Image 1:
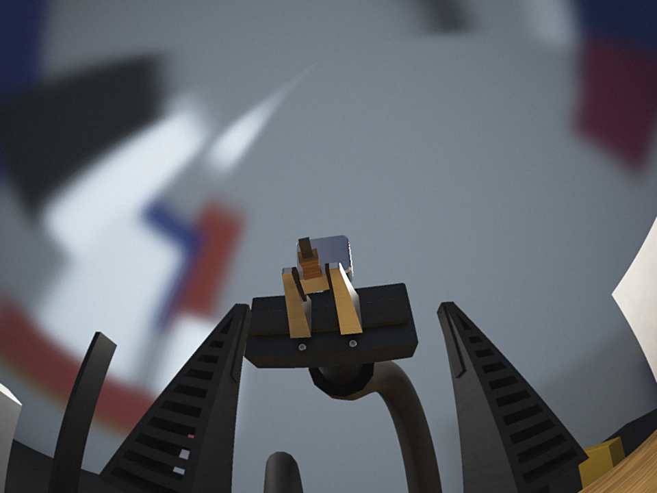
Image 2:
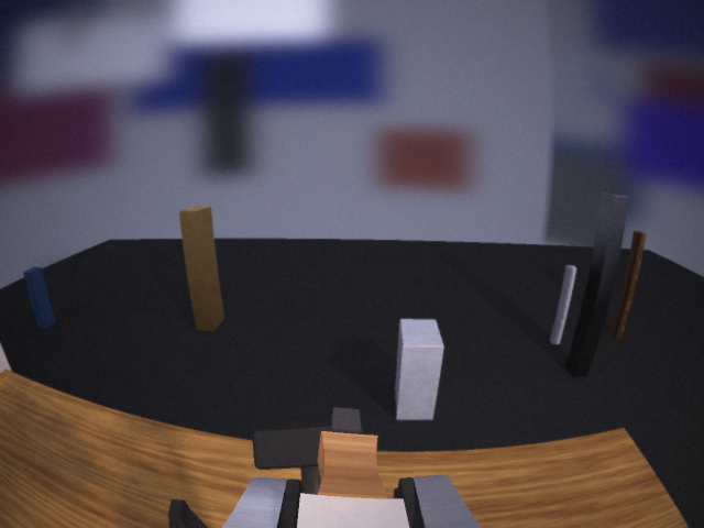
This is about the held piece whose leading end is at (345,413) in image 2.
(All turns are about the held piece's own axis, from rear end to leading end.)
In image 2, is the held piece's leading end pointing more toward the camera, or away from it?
Away

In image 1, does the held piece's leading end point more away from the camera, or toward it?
Toward
